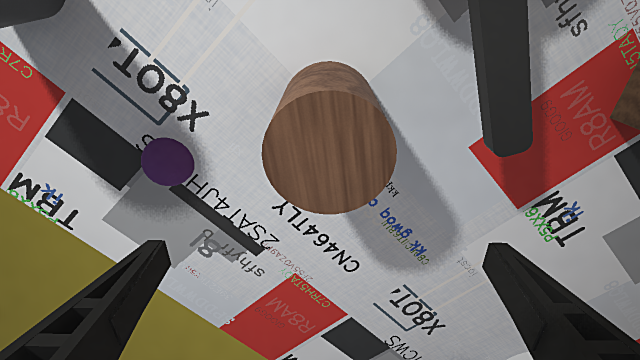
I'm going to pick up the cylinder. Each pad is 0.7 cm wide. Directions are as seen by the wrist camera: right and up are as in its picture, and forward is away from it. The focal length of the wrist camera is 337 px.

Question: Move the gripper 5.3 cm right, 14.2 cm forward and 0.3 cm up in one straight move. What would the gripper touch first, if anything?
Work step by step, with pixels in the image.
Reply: Path of the gripper's tip: (325, 253) to (404, 201)
Height above the table: 18.6 cm to 5.8 cm
After 11.7 cm, a finger hits the cylinder at (331, 200).
Answer: The cylinder

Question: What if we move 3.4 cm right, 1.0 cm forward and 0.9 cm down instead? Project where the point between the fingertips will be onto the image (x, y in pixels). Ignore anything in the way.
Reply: (458, 280)

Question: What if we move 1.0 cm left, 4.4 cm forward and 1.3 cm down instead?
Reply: (295, 263)
